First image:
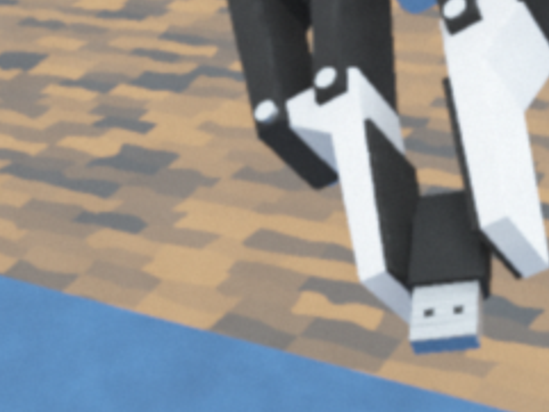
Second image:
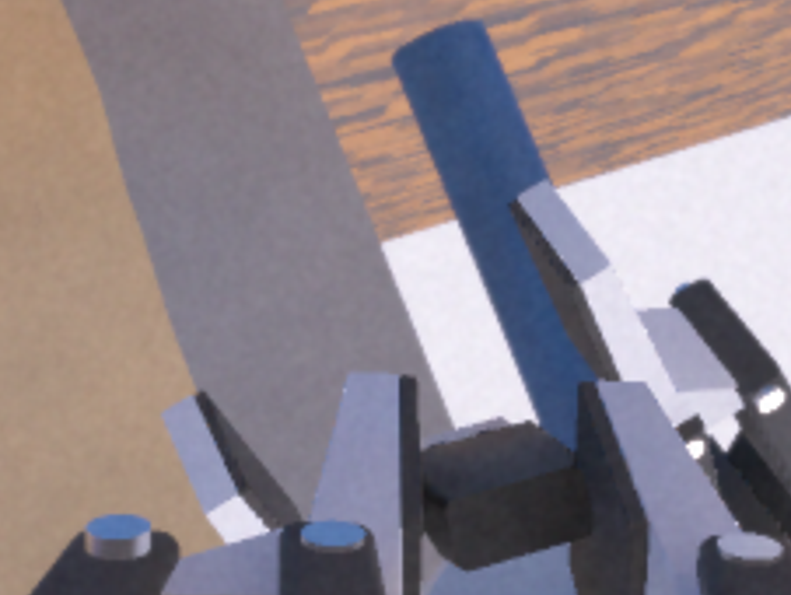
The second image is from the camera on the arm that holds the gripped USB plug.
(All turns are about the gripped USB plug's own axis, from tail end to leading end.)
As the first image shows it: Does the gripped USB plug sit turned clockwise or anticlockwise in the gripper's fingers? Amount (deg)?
clockwise, 16 degrees
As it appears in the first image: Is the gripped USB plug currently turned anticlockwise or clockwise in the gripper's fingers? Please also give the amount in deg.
clockwise, 16 degrees
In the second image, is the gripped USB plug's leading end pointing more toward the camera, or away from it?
away
